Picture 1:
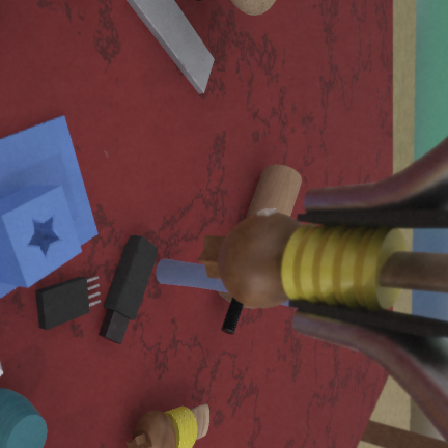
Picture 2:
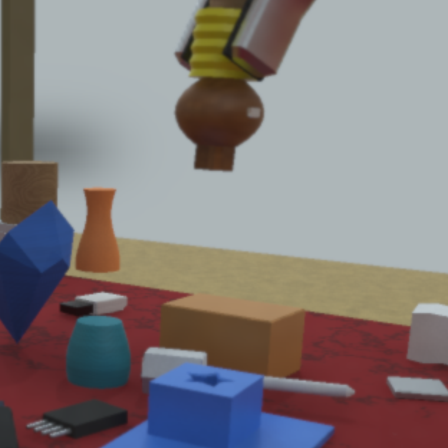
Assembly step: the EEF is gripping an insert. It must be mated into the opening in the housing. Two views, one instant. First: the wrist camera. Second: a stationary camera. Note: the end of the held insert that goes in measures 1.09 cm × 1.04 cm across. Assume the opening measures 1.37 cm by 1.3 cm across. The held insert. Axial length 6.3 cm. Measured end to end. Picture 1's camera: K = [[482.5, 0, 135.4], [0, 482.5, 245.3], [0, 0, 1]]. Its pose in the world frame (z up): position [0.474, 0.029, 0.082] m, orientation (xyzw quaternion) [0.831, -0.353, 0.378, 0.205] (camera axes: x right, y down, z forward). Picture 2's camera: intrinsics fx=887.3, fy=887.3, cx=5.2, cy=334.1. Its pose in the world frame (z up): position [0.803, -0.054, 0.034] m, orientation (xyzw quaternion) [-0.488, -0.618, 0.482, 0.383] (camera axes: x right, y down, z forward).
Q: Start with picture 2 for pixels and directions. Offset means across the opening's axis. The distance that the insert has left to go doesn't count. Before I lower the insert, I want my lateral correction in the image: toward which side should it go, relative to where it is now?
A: The right.

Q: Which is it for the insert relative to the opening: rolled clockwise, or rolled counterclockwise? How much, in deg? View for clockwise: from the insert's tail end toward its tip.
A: 14° clockwise

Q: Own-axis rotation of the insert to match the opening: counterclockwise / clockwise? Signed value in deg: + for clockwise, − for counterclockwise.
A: -14
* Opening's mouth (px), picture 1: (45, 235)
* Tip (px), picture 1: (209, 255)
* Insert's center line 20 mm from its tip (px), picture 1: (283, 260)
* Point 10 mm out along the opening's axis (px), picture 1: (65, 237)
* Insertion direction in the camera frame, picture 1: [-0.77, -0.07, 0.63]
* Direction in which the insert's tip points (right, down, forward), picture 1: [-0.74, -0.05, 0.67]
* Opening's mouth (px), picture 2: (207, 378)
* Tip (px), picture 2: (213, 170)
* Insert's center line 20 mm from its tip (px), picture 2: (221, 97)
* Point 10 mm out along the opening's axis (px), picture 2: (209, 346)
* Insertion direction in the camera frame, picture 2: [0.00, 0.97, 0.24]
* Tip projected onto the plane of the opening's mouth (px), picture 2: (200, 378)
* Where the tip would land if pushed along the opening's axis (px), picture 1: (48, 239)

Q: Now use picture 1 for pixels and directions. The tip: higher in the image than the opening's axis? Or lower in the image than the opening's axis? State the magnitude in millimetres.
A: 1.2 mm lower

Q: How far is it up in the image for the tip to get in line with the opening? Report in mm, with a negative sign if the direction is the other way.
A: 1.2
